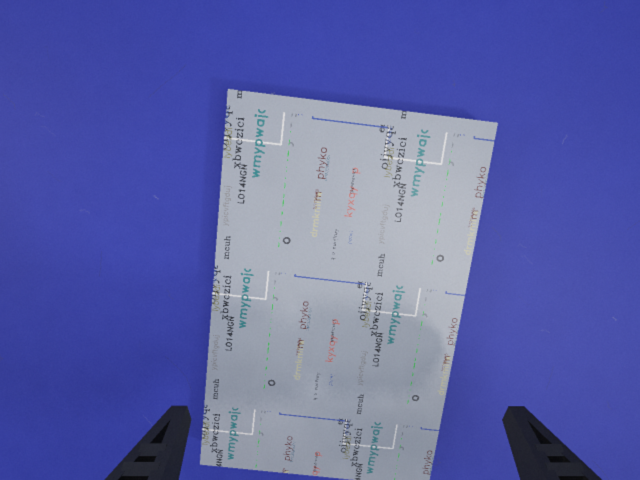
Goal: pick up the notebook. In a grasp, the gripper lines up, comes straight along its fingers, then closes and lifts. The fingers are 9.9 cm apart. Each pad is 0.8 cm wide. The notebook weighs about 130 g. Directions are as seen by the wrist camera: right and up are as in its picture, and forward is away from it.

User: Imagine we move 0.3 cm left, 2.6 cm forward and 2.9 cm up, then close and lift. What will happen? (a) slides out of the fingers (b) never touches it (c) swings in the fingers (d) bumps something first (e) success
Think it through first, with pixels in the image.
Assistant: Open fingertips: [203, 304] and [465, 305]
Their height above the table: 0.8 cm
Way in: clear.
The fingers overlap it by 0.6 cm from their tips.
Width at the pads: 9.2 cm
Once gripped, the pads press on it about 5° from head-on.
Weight: about 130 g
Center of mass: [336, 301]
The pads can hold that.
Answer: e
